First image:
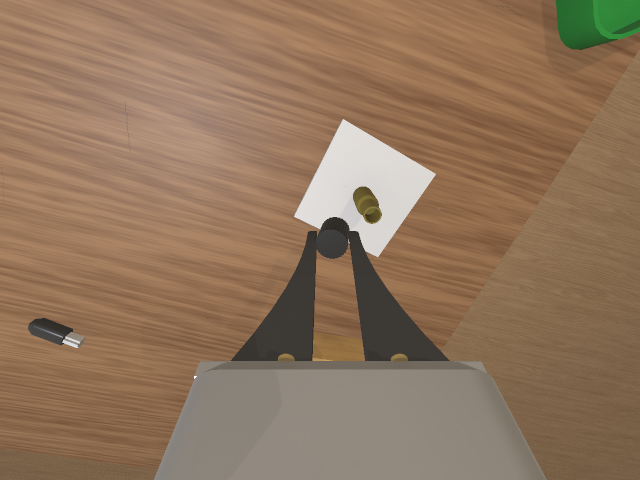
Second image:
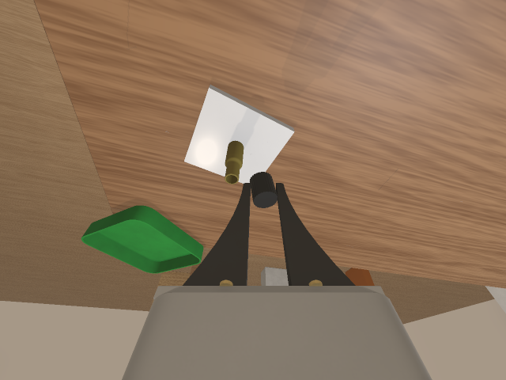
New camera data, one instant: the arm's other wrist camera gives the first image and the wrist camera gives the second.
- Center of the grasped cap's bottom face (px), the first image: [335, 230]
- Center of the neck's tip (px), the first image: [372, 215]
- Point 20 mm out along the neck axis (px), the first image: [378, 226]
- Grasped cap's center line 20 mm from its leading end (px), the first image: [331, 243]
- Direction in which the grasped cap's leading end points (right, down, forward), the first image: [0.14, -0.41, 0.90]
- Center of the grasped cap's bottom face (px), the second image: [260, 180]
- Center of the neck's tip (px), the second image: [231, 179]
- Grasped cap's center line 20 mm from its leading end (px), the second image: [265, 198]
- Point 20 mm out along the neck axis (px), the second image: [229, 196]
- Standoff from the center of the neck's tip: 9 mm
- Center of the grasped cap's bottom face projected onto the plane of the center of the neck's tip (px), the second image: [260, 173]
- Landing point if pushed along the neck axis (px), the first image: [334, 225]

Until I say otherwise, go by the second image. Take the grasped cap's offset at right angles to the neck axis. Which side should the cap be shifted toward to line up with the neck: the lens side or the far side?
the far side

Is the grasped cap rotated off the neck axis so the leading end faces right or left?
Left

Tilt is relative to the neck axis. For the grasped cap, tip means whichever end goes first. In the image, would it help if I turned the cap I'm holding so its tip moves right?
Yes

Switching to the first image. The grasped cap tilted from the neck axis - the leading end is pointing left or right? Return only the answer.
Right

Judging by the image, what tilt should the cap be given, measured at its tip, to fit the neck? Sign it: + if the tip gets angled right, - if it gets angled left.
-8°
